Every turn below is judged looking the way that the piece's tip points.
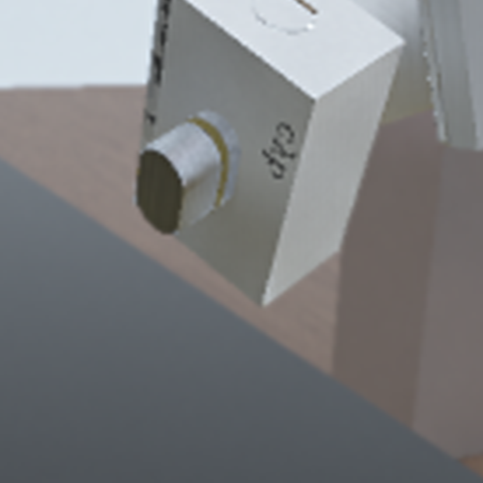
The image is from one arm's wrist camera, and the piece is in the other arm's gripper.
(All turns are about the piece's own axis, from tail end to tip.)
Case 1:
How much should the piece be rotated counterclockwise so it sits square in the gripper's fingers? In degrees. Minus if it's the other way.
-30

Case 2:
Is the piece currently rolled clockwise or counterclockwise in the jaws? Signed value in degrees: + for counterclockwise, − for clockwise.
+30
